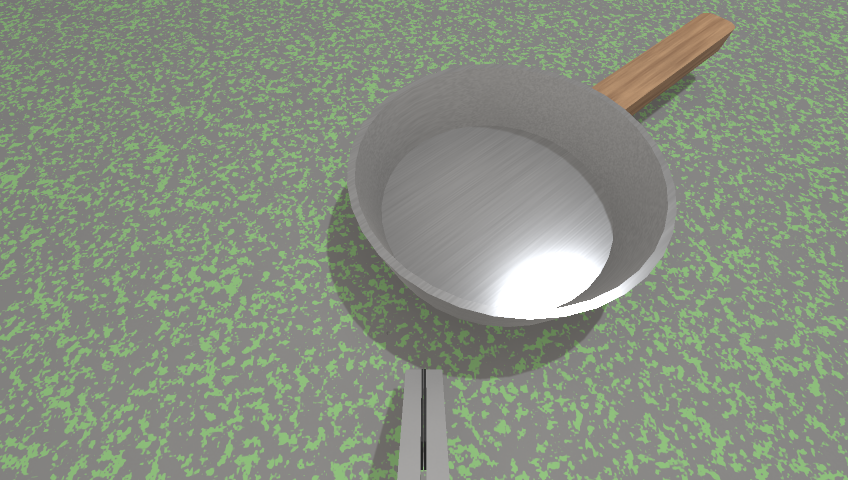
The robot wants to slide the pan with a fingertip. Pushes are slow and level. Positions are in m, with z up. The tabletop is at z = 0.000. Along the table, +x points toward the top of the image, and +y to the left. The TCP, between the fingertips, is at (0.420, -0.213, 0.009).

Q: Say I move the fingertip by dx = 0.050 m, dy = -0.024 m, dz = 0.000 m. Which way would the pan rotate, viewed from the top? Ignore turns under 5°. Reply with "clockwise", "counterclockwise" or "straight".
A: straight

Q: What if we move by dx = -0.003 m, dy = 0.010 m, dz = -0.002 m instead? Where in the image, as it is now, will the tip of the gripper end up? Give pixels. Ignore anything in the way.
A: (397, 391)

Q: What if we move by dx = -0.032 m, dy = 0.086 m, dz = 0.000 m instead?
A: (183, 474)
